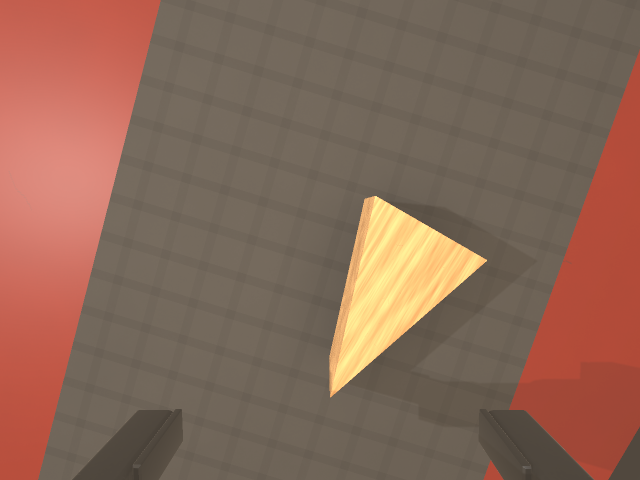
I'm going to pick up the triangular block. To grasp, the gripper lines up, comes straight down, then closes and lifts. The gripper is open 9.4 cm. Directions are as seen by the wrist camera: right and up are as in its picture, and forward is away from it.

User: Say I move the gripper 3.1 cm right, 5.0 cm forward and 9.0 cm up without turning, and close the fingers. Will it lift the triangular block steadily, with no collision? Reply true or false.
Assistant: false

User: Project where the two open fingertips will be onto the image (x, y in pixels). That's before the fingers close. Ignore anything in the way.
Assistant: (290, 172) and (499, 170)
